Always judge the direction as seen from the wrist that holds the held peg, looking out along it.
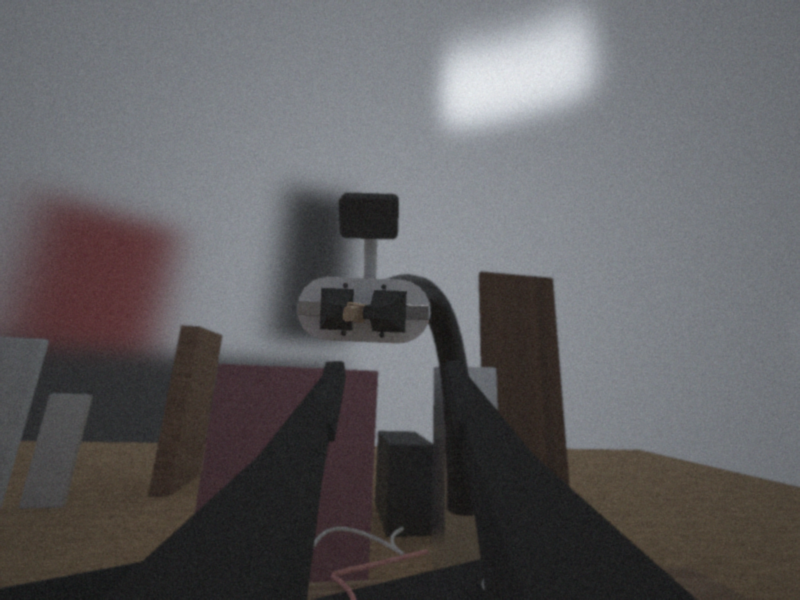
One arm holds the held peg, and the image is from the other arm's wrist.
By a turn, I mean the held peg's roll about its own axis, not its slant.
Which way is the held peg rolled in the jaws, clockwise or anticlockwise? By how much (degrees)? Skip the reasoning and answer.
anticlockwise, 7°
